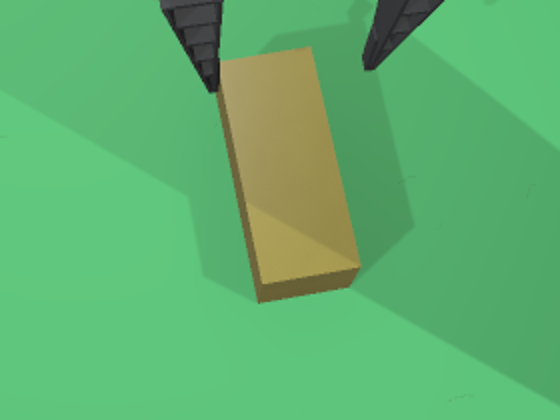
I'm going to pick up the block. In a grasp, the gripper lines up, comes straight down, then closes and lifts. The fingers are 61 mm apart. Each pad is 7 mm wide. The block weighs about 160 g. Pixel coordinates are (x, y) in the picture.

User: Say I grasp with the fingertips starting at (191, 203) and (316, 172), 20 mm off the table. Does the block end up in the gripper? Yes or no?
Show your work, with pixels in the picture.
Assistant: Way in: a finger hits the block at (320, 152).
Answer: No
